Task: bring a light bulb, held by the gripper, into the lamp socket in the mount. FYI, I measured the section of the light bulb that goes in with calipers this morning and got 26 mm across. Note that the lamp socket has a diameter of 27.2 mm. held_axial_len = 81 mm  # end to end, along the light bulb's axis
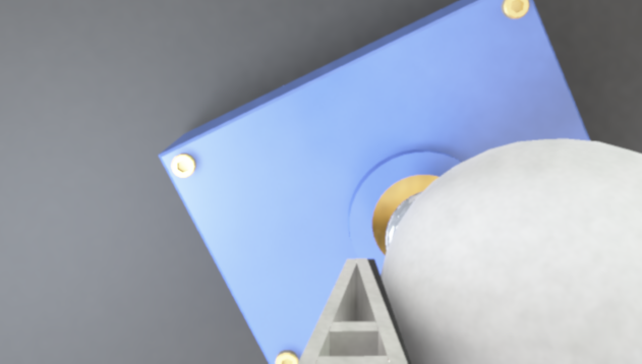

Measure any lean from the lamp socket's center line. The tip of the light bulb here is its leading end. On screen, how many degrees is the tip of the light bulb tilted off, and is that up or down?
10.7°, down

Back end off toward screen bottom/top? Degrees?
Toward screen top, 10.7°
